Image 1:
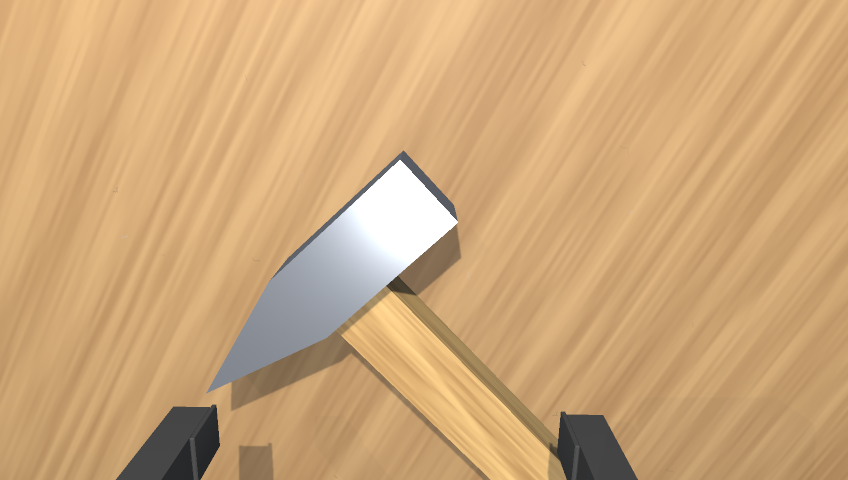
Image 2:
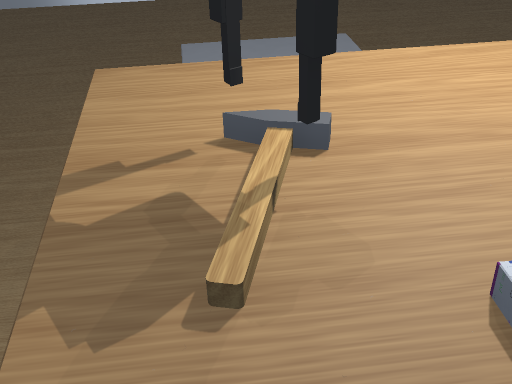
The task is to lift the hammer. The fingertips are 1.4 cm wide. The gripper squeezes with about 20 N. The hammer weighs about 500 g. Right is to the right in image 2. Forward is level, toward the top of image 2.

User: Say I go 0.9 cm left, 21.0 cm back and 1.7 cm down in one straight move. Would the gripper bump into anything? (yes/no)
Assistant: no
